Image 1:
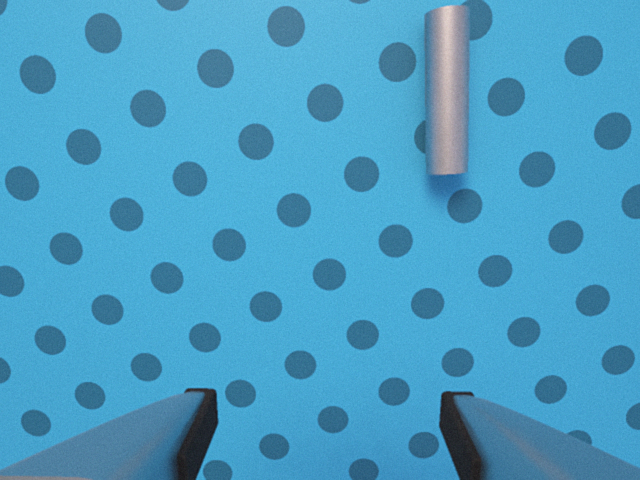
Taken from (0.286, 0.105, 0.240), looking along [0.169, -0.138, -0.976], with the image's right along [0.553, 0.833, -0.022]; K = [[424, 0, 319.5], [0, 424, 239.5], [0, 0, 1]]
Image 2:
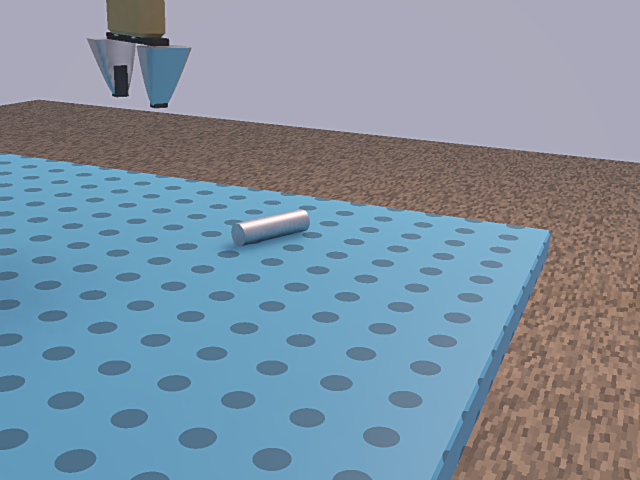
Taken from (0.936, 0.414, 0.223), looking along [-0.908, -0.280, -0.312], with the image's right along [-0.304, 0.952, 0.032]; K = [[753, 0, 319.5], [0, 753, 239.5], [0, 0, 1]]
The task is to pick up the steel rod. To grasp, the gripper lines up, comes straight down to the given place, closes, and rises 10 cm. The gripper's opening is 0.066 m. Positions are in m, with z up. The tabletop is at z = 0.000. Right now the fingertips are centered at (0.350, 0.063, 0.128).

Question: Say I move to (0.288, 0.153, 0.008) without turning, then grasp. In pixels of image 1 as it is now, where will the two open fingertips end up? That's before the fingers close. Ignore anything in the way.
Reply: (345, 96) and (472, 96)

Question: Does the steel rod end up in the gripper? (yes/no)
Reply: yes
